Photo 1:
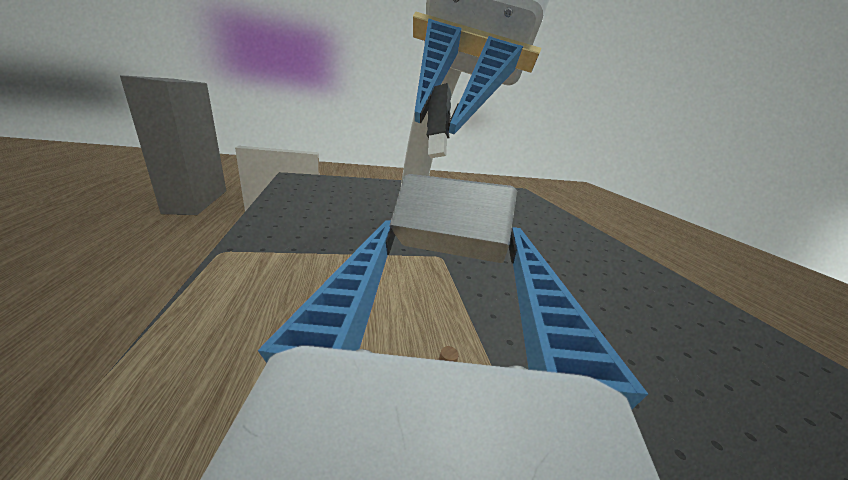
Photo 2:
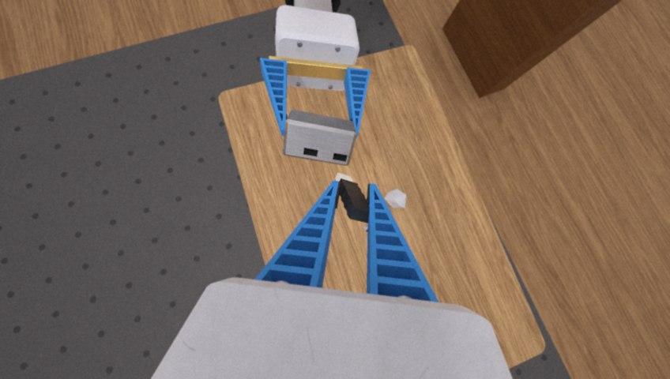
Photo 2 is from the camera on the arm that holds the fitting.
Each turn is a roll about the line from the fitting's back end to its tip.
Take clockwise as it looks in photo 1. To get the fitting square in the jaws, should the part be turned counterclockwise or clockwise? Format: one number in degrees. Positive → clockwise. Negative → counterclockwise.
22

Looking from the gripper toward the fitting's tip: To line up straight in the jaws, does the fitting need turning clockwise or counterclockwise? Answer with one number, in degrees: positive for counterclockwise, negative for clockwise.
22

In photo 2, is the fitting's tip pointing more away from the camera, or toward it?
Away

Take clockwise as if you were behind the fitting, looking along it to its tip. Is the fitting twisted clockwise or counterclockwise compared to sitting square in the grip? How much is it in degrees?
Clockwise, 22 degrees

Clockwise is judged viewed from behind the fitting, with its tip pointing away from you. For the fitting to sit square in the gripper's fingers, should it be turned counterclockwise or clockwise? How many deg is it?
Counterclockwise, 22 degrees
